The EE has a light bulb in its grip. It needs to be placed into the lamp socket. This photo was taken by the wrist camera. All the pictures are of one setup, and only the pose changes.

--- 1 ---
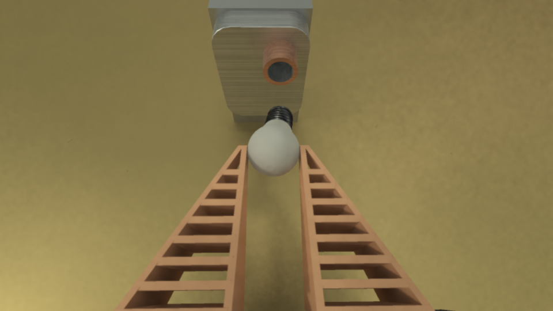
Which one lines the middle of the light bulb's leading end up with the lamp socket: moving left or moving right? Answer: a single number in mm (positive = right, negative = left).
+0.7

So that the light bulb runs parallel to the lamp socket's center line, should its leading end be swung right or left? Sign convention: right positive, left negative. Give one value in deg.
-6

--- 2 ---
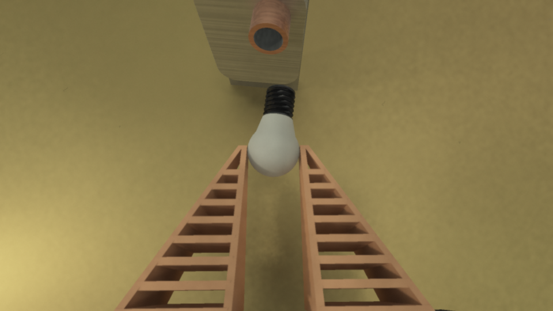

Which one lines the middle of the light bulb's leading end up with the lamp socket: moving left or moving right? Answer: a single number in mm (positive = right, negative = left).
-9.4

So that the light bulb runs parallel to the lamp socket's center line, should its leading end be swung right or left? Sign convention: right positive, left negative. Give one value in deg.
0

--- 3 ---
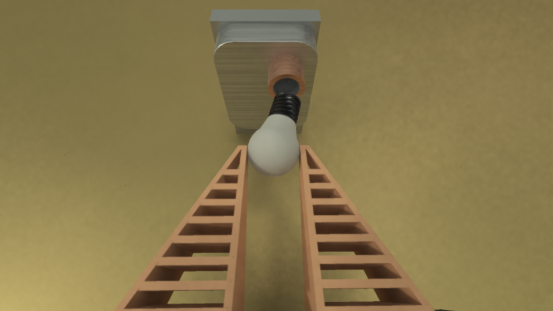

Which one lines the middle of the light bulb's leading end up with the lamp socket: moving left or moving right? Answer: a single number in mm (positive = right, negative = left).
-0.4

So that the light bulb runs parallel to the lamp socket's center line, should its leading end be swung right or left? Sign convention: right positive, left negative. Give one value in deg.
-15

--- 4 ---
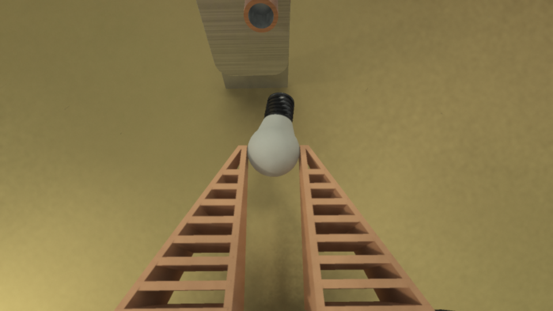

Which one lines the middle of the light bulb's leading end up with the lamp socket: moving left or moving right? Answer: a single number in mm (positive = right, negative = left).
-10.9

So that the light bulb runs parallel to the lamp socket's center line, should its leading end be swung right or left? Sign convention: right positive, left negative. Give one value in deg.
-8

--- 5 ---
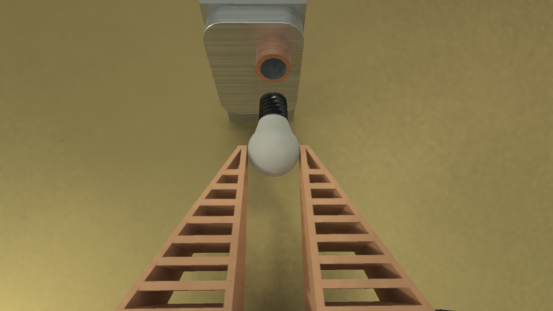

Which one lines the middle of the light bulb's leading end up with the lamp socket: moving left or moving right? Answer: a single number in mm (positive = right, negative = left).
+0.2

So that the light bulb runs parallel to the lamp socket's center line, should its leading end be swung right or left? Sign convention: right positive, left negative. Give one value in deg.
0

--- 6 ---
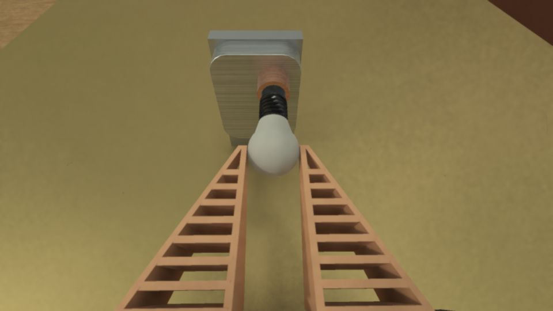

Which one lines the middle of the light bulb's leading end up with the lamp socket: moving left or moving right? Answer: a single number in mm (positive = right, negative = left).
+0.1

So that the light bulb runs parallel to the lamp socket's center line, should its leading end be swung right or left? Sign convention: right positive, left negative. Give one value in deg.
0

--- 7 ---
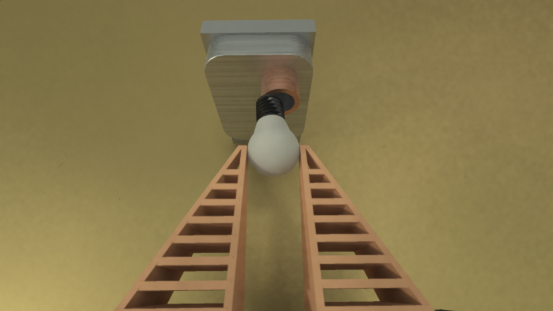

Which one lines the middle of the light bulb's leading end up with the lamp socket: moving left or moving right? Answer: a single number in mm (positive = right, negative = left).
+5.6

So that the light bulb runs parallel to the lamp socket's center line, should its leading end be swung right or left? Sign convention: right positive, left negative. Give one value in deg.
+4
